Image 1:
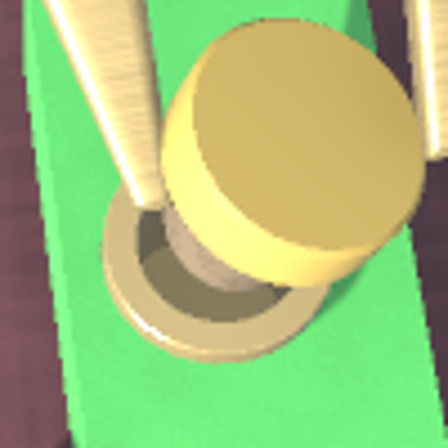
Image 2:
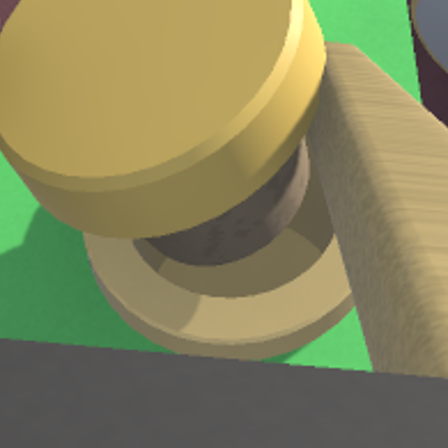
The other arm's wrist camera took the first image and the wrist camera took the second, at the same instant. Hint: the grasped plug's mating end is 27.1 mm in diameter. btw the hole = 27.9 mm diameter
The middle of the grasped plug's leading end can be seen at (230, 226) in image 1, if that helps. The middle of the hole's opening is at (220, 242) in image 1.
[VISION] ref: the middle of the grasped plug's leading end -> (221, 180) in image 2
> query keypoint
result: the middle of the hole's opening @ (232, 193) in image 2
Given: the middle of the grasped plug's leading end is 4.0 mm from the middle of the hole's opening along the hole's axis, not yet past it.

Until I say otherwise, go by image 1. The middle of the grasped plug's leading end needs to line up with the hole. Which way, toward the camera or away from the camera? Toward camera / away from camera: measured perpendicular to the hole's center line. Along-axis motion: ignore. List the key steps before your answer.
Image 1: bottom at (230, 226), hole at (220, 242)
Image 2: bottom at (221, 180), hole at (232, 193)
Let g be the gap along the axis, d the offset away from image 1's camera, and s the offset to the right in image 1
s ≈ 0.7 mm
In image 1 it looks 2.8 mm out along the axis: 0.44 g + 0.9 d = 2.8
In image 2 it looks 1.7 mm out along the axis: 0.55 g - 0.73 d + 0.41 s = 1.7
Solving: g = 4.1 mm, d = 1.1 mm
=> toward
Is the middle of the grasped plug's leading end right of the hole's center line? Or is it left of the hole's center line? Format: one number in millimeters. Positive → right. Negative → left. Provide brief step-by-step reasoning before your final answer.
Bottom at (230, 226), hole at (220, 242)
Gap along the axis ≈ 4.0 mm
Pushed straight in, it lands at (226, 237)
Its miss has a component of 4.2 px right
Scale that way ≈ 6.11 px/mm
Offset = 4.2 / 6.11 = 0.7 mm
=> 0.7
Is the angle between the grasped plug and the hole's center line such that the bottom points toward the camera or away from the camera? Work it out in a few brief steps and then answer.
Bottom at (230, 226)
20 mm back along its center line: (283, 165)
If it were straight, that would be at (249, 165)
The difference has a component of 12.4 px away from the camera
At about 6.21 px/mm, that's 12.4 / 6.21 = 2.0 mm
Its rear end leans asin(2.0 / 20) = 6° that way, so its bottom points toward the camera
=> toward
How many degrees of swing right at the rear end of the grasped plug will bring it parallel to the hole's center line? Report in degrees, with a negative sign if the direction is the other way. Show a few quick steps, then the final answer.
Bottom at (230, 226)
20 mm back along its center line: (283, 165)
If it were straight, that would be at (249, 165)
The difference has a component of 32.2 px right
At about 6.79 px/mm, that's 32.2 / 6.79 = 4.7 mm
Its rear end leans asin(4.7 / 20) = 14° that way, so its bottom points left
=> -14
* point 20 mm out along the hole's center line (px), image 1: (238, 184)
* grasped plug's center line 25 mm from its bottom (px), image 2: (149, 57)
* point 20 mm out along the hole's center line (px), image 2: (221, 95)
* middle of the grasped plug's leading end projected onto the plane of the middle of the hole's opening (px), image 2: (223, 199)
